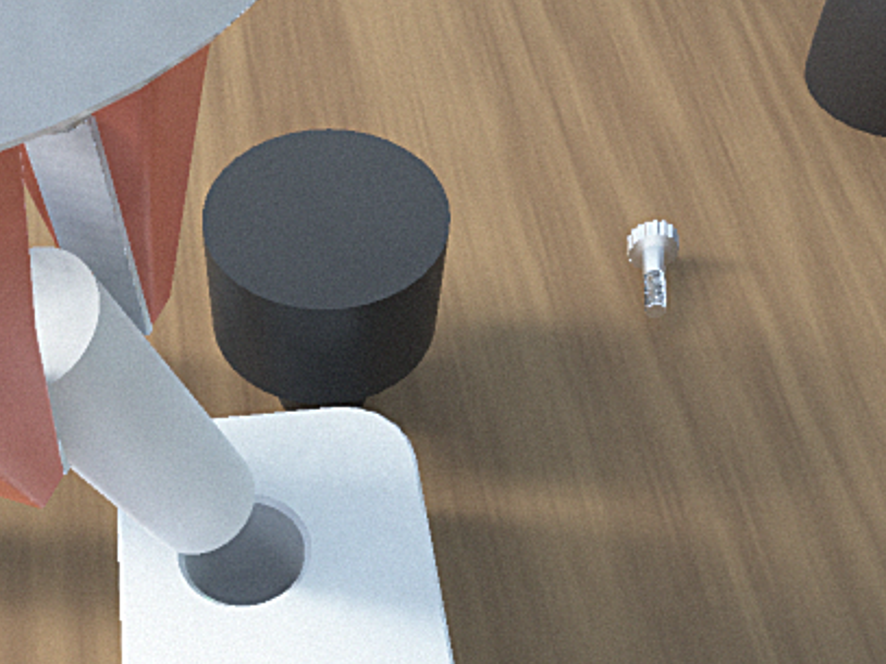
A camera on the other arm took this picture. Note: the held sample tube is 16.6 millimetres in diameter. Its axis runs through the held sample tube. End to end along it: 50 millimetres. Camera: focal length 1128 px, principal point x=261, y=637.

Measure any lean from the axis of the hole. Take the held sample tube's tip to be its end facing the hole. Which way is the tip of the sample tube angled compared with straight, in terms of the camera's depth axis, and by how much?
Away from the camera, 9.3°
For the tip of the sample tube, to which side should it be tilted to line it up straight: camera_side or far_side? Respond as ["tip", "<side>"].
["tip", "camera_side"]
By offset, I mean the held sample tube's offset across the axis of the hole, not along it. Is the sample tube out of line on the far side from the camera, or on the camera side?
On the far side from the camera, 3.3 mm.
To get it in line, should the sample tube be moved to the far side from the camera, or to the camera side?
To the camera side, 3.3 mm.
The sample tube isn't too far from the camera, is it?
Yes, it is.
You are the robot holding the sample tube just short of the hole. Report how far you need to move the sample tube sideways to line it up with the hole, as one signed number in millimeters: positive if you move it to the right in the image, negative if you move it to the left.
+5.2 mm
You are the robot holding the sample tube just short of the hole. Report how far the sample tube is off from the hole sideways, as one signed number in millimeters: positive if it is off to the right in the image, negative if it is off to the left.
-5.2 mm
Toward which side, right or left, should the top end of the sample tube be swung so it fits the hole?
right
